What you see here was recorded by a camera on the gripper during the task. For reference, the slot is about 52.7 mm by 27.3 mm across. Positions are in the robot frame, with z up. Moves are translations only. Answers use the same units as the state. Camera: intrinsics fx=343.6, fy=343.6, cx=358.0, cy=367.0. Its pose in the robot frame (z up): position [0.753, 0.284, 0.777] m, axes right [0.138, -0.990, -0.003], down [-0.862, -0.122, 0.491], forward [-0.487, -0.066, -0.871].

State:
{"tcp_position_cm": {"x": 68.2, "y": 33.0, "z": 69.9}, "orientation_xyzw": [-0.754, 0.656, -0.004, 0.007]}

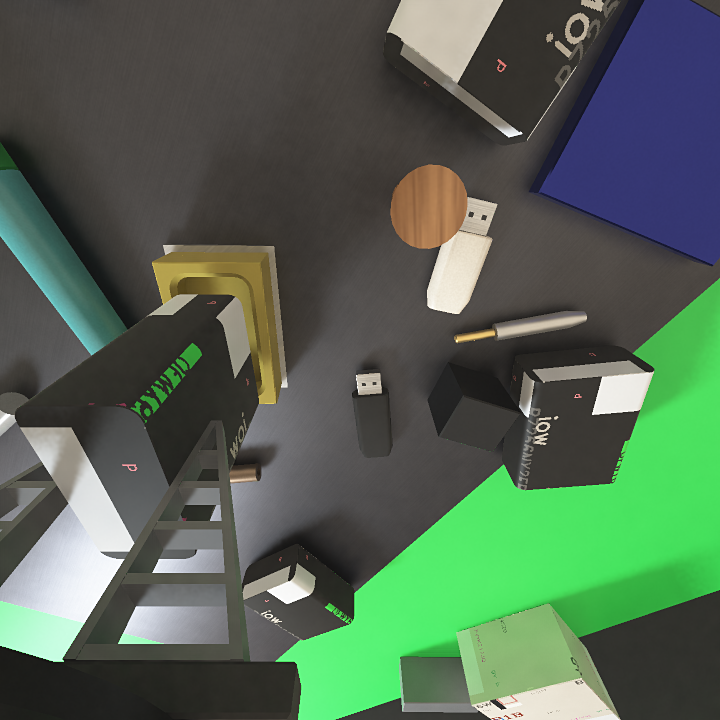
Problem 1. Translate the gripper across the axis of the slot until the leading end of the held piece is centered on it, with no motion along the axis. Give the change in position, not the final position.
{"x": 0.2, "y": 0.1, "z": 0.0}
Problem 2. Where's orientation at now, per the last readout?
[-0.754, 0.656, -0.004, 0.007]
